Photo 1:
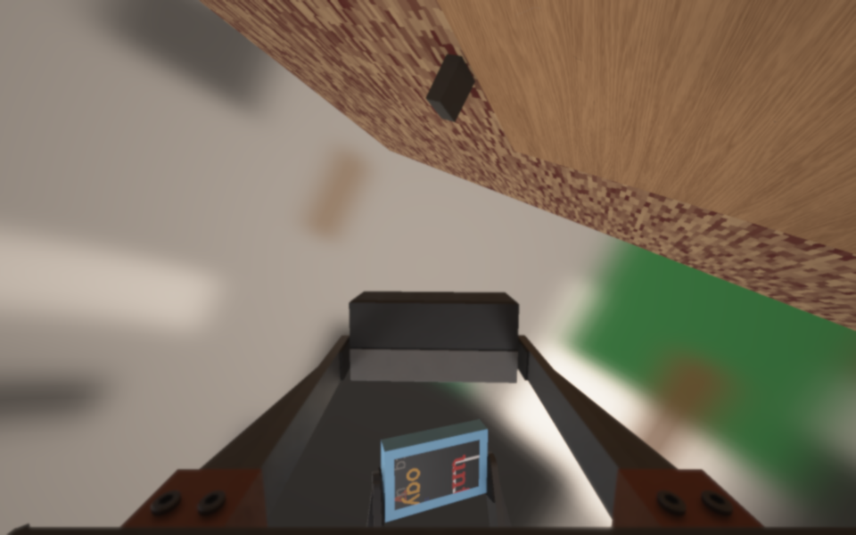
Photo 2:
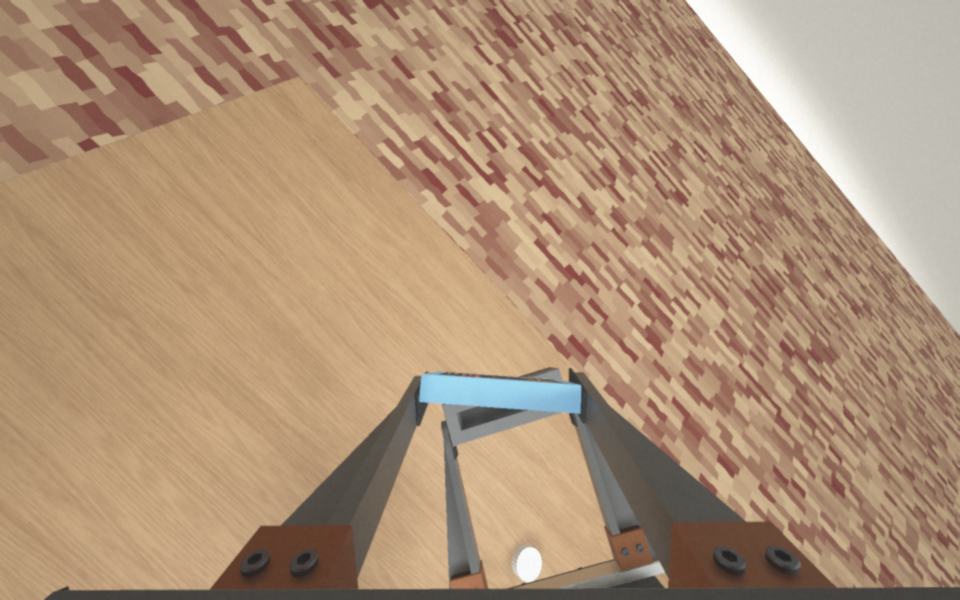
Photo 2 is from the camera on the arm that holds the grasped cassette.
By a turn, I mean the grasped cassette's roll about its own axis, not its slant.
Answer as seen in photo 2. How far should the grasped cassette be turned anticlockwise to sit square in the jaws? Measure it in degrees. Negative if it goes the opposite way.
5
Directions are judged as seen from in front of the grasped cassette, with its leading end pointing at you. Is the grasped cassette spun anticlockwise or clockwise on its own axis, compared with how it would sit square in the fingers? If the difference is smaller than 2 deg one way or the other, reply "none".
Anticlockwise
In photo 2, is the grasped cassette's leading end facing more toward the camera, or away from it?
Away
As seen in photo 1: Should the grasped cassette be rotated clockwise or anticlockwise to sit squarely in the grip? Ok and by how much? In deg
Clockwise, 5 deg
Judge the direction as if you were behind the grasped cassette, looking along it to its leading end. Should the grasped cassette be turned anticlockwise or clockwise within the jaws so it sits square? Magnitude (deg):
Anticlockwise, 5 deg
